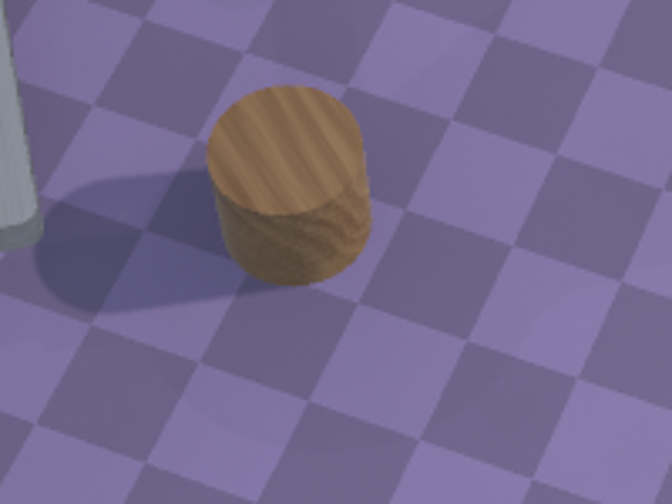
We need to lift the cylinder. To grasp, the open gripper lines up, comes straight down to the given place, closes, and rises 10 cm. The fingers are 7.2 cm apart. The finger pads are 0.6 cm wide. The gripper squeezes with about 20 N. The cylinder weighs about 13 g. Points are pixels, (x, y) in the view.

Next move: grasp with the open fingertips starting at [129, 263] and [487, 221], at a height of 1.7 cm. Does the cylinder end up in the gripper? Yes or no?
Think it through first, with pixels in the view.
Way in: clear.
The fingers overlap it by 1.1 cm from their tips.
They only catch its edge, so the first finger pushes it aside.
Answer: No
